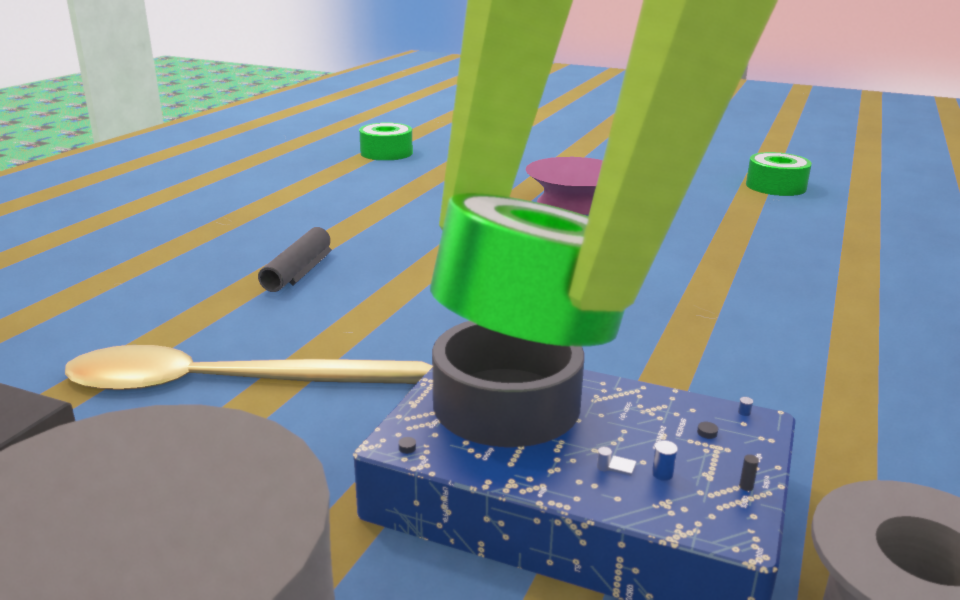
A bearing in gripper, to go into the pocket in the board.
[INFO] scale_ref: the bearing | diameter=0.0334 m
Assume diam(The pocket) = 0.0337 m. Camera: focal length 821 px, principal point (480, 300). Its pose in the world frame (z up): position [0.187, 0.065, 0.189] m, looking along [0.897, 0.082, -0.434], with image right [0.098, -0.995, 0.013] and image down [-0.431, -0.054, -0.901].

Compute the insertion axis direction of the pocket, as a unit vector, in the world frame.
[0.00, 0.00, -1.00]

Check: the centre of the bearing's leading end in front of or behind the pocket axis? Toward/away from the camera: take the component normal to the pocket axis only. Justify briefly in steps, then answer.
Lower end at (523, 307), pocket at (508, 349)
Gap along the axis ≈ 43.5 mm
Pushed straight in, it lands at (515, 506)
Its miss has a component of 152.3 px toward the viewer
Scale that way ≈ 2.43 px/mm
Offset = 152.3 / 2.43 = 62.7 mm
So: in front

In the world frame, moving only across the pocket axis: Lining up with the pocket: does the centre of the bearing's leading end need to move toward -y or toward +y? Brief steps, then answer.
Move to the right ≈ -3.0 mm, along [0.04, -1.00, 0.00]
Move away from the viewer ≈ 62.7 mm, along [1.00, 0.04, 0.00]
y: -3.0 × -1.0 + 62.7 × 0.04 = 5.5 mm
So: +y

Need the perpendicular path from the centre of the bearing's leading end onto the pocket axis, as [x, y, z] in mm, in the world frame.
[62.5, 5.7, 0.0]

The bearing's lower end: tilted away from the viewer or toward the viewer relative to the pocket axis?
toward

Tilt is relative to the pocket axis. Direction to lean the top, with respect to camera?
Toward the camera.

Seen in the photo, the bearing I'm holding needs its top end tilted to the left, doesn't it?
Yes

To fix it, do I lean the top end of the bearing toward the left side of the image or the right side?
Left side

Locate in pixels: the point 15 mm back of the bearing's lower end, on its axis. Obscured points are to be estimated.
(545, 224)

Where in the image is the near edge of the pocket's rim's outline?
(506, 383)

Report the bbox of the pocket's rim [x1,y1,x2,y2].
[444, 321, 571, 383]

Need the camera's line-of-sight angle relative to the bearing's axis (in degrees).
74 degrees

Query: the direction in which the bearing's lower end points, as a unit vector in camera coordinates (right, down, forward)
[-0.23, 0.93, 0.28]

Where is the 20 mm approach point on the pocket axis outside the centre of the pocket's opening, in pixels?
(510, 281)

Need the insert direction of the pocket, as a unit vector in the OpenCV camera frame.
[-0.01, 0.90, 0.43]

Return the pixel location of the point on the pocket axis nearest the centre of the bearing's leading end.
(513, 193)
